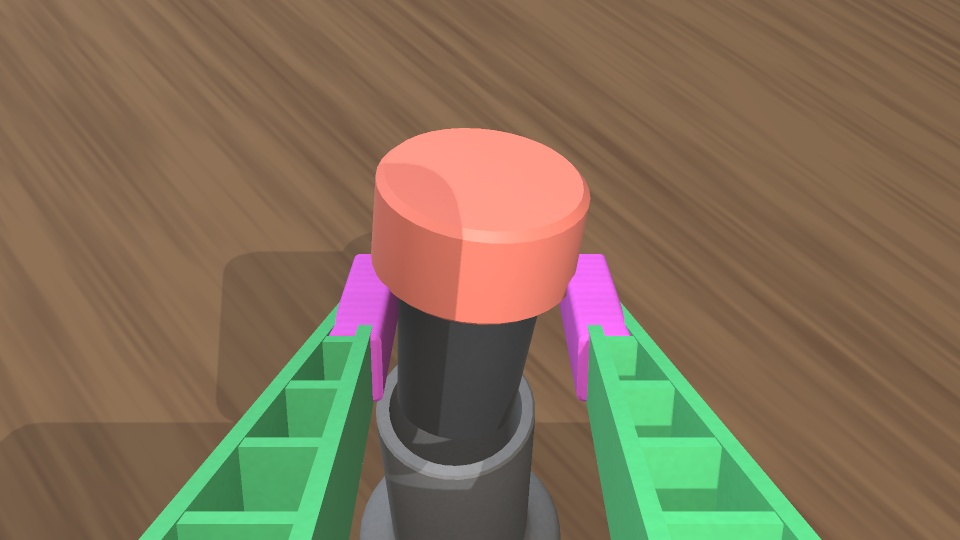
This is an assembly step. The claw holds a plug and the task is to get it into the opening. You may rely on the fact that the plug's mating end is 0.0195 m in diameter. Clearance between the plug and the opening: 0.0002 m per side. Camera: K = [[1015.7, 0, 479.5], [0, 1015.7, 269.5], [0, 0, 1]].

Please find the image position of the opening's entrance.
[455, 406]

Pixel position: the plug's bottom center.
[456, 397]

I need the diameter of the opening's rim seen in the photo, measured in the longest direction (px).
132 px

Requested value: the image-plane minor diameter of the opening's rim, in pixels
113 px

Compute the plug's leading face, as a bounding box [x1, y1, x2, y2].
[397, 359, 514, 439]

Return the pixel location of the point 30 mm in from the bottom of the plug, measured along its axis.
[477, 227]

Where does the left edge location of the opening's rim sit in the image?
[389, 408]

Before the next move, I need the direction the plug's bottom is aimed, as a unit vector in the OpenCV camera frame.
[-0.11, 0.81, 0.58]

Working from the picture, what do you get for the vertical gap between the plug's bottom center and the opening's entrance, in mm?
3 mm

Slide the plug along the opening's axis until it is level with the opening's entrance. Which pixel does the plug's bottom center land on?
[456, 406]

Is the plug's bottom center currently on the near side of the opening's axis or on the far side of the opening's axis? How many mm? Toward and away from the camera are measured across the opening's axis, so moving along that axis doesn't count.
0 mm

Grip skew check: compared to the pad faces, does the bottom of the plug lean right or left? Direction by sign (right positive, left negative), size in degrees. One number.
-6.2

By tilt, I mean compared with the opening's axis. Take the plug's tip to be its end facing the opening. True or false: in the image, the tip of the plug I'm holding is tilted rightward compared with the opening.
False

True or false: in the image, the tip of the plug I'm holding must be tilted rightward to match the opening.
True

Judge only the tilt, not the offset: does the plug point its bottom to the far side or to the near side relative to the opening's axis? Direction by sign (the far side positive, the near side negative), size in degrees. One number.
-15.1
